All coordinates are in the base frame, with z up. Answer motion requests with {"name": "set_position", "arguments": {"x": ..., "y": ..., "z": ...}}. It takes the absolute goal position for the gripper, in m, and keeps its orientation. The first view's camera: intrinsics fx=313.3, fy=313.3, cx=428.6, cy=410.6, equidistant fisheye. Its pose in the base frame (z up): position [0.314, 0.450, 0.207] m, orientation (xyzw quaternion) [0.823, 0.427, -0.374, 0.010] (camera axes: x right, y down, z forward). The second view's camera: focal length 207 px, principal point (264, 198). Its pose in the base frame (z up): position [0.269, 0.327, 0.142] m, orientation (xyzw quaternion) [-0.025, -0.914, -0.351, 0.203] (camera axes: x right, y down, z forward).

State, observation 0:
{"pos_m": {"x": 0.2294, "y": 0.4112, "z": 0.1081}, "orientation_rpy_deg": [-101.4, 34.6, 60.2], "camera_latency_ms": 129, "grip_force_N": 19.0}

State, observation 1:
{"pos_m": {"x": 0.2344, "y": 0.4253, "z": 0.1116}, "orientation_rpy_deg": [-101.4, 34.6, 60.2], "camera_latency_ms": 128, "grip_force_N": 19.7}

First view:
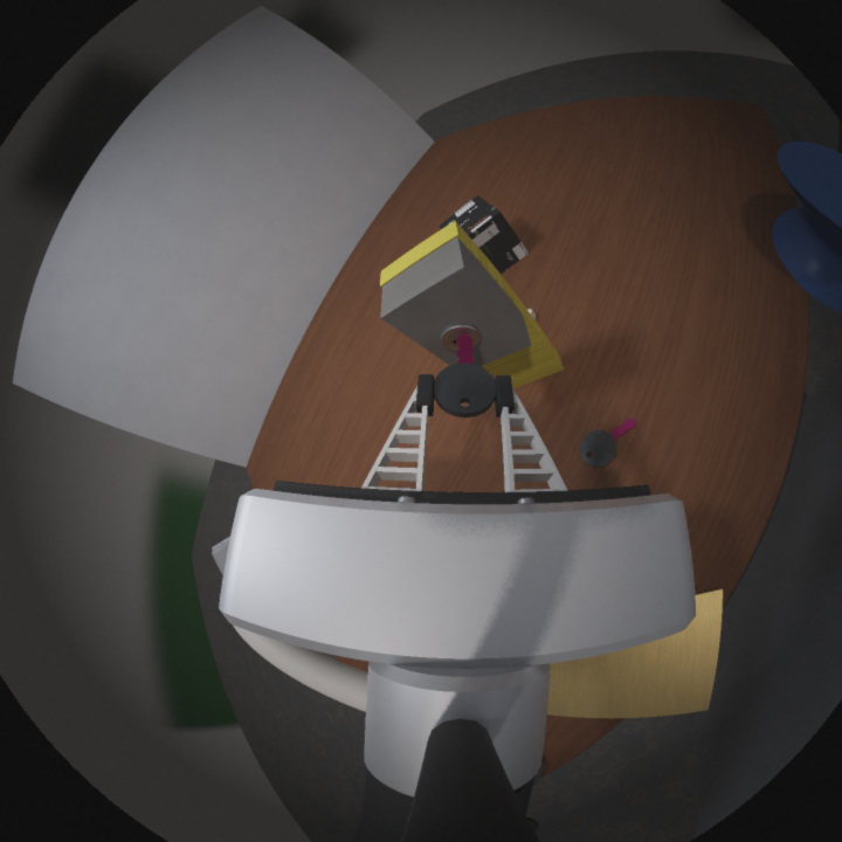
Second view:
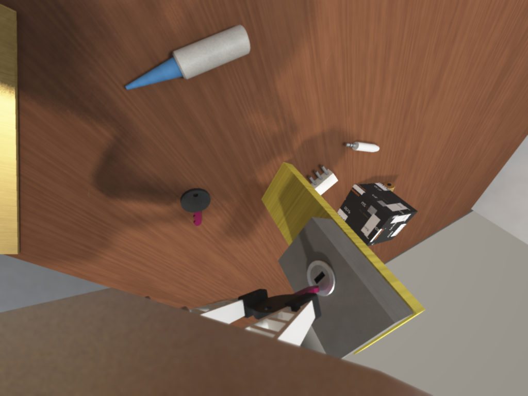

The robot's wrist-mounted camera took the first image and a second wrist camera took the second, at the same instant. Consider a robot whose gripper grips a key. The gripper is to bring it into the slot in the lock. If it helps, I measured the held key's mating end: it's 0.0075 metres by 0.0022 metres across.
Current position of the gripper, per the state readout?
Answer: {"x": 0.2344, "y": 0.4253, "z": 0.1116}
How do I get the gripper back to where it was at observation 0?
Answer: {"name": "set_position", "arguments": {"x": 0.2294, "y": 0.4112, "z": 0.1081}}
